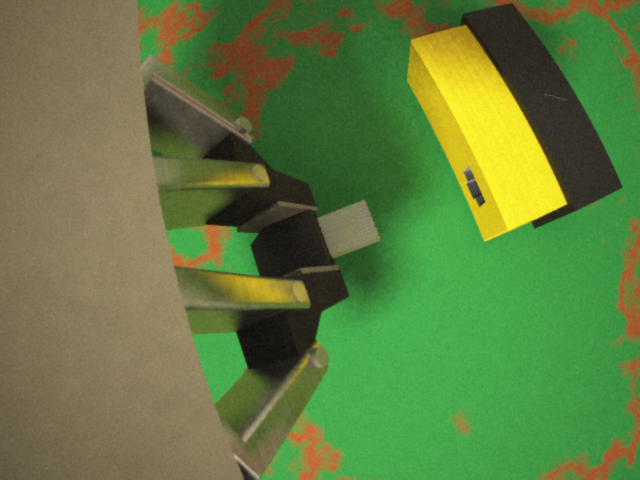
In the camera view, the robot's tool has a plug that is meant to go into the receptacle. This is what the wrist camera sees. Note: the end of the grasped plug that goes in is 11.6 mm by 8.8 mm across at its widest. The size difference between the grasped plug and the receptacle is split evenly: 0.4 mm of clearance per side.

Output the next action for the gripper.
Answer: Roll the plug 2.8 degrees clockwise, as seen from its back end. Move the plug 1.6 mm down in the image and 2.6 mm away from the camera. Then slide it straight in.
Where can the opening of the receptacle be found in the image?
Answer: (474, 186)
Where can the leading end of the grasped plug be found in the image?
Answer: (372, 220)
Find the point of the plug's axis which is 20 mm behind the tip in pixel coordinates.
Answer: (309, 245)
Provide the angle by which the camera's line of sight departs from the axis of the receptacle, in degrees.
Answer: 70.1
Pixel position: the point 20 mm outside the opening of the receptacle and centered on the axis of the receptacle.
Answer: (416, 209)
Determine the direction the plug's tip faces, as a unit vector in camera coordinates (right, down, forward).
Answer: [0.93, -0.36, -0.11]
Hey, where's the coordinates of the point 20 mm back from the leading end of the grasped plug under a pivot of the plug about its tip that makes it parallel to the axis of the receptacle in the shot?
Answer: (309, 245)
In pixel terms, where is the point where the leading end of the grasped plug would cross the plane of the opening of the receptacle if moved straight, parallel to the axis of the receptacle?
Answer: (474, 180)
